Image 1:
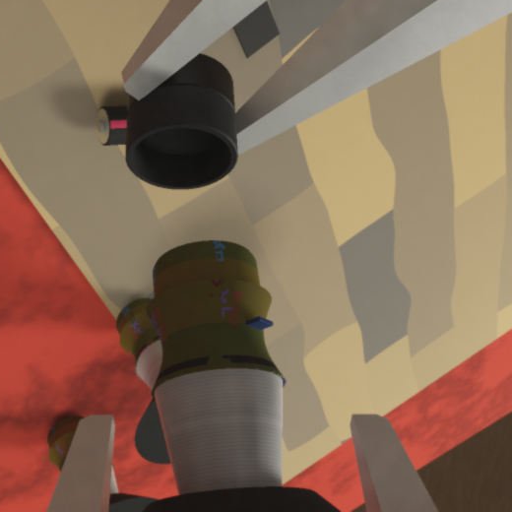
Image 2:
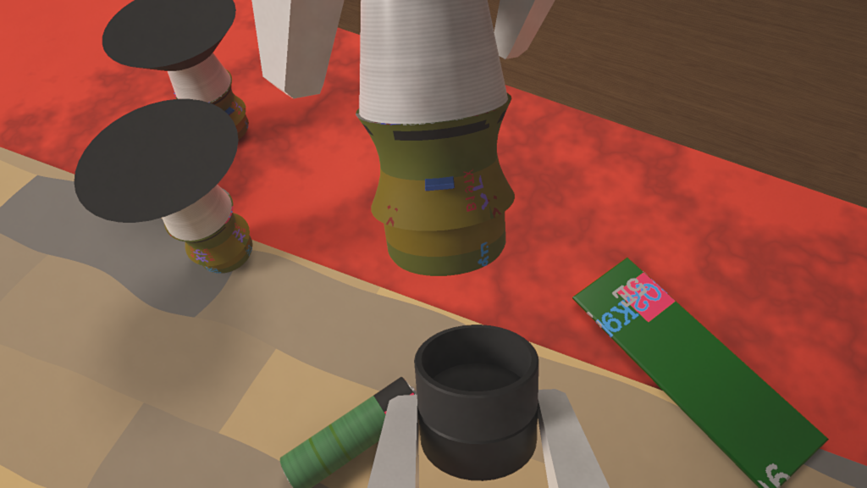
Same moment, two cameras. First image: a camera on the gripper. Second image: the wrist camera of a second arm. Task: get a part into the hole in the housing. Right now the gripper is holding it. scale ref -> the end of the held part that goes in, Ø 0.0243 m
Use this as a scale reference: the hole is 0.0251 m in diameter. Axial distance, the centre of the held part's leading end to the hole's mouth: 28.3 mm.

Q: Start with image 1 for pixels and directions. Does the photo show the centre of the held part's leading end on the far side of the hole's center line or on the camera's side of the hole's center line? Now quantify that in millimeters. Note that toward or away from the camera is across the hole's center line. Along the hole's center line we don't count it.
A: 3.0 mm to the far side
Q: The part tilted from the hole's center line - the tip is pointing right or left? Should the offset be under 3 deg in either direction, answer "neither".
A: Left
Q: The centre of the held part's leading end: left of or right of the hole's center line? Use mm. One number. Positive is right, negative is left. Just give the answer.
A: 4.8
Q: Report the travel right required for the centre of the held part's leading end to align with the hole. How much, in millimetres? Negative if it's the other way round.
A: -4.8
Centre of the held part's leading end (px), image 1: (203, 264)
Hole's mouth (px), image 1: (181, 159)
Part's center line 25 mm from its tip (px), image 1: (215, 368)
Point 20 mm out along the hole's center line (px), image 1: (182, 228)
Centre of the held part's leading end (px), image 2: (447, 247)
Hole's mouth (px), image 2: (475, 356)
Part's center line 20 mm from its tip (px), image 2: (438, 154)
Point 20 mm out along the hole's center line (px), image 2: (473, 278)
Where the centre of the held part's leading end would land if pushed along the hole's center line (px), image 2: (452, 362)
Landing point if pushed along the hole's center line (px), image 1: (200, 165)
